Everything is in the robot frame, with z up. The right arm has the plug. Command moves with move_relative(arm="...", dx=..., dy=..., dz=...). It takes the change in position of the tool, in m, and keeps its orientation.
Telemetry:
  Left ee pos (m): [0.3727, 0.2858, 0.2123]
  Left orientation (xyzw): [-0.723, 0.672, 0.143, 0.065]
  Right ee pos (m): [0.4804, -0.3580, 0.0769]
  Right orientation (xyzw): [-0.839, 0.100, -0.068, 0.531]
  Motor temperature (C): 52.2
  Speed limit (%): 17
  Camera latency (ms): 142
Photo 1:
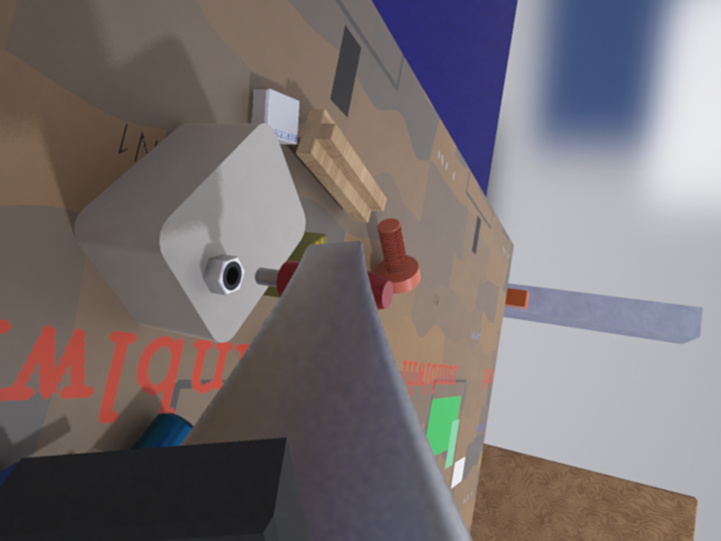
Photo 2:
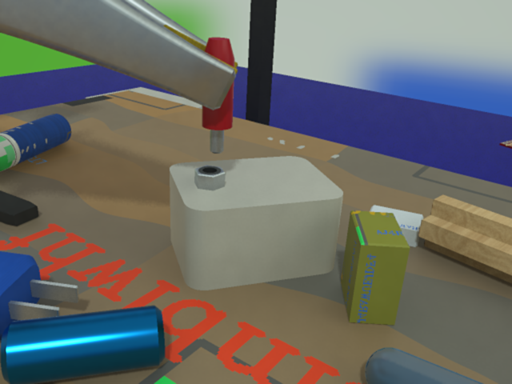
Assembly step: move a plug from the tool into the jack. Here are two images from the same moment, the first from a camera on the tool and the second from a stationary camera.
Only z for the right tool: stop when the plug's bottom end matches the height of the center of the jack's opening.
move_relative(arm="right", dx=0.0000, dy=0.0000, dz=-0.0081)
